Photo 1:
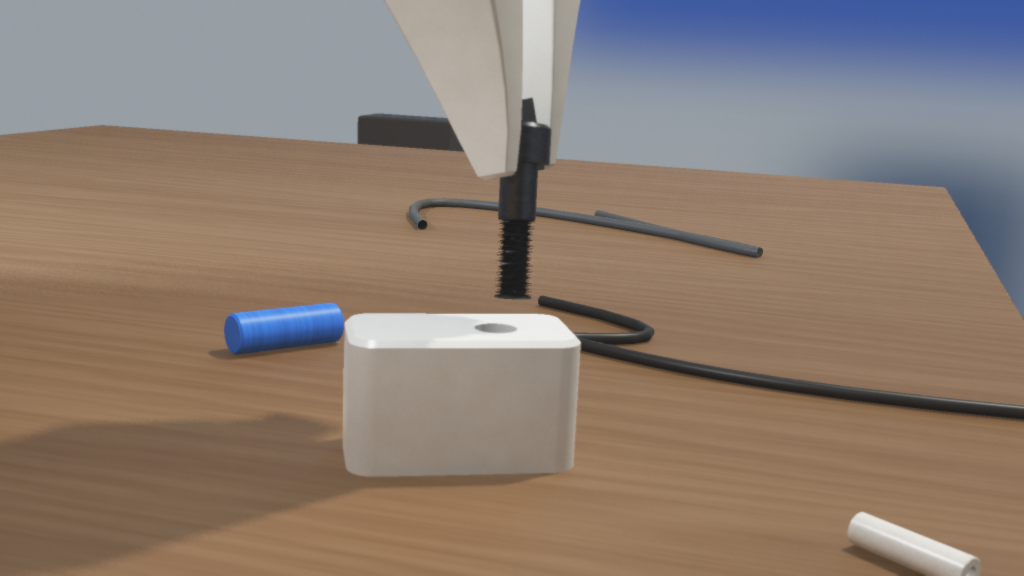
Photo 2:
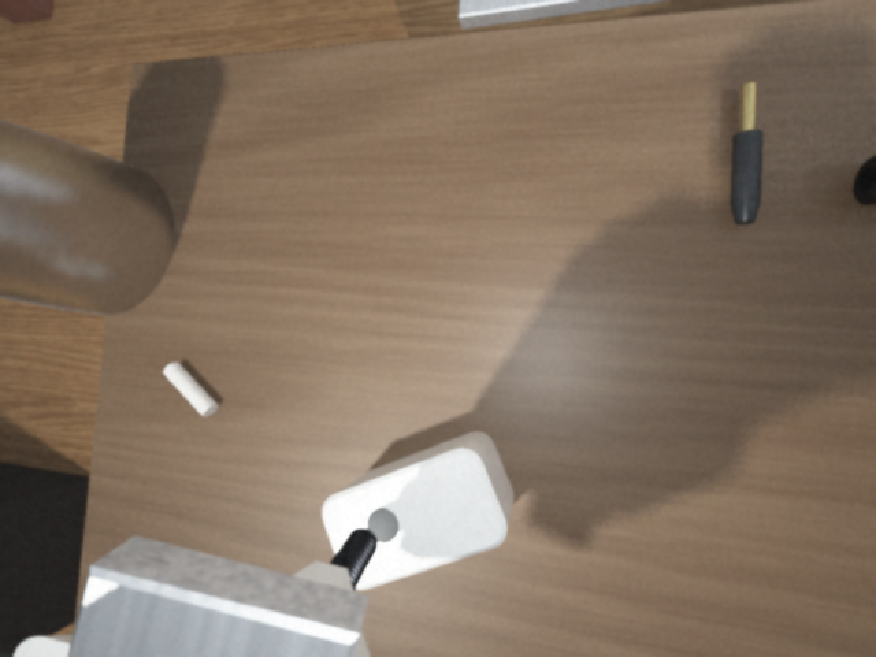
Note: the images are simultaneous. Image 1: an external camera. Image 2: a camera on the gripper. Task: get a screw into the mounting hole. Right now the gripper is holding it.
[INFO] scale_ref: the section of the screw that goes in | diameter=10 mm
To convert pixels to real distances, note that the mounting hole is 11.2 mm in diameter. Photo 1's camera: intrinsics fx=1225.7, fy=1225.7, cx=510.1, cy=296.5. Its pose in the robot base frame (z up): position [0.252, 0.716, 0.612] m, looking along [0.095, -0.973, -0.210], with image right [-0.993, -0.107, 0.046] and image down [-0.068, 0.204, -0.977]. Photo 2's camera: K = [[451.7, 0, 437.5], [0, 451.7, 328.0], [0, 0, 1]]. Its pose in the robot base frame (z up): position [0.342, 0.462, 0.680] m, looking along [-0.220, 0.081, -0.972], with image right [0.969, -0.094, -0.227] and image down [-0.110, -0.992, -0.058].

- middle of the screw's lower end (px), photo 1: (512, 298)
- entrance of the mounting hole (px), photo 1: (496, 328)
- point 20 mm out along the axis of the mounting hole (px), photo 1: (499, 251)
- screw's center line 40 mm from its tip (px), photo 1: (520, 142)
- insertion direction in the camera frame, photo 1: [-0.05, 0.98, 0.21]
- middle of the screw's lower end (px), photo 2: (363, 541)
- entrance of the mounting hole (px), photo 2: (382, 525)
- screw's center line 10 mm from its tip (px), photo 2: (351, 561)
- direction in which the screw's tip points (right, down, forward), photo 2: [0.19, -0.11, 0.98]
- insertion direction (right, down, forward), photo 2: [0.23, 0.06, 0.97]
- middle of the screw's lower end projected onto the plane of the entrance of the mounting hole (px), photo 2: (372, 532)
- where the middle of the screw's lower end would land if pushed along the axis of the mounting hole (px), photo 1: (511, 327)
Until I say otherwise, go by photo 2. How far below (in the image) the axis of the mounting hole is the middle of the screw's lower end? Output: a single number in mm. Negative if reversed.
2.5
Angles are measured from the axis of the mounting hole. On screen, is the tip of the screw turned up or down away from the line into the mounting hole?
up
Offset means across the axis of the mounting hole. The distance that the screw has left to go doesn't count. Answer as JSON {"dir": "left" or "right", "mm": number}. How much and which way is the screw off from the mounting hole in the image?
{"dir": "left", "mm": 3.5}
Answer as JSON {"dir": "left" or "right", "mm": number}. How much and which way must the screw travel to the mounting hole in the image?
{"dir": "right", "mm": 3.5}
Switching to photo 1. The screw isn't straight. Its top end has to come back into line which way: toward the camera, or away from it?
toward
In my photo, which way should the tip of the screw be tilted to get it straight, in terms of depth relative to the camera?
Away from the camera
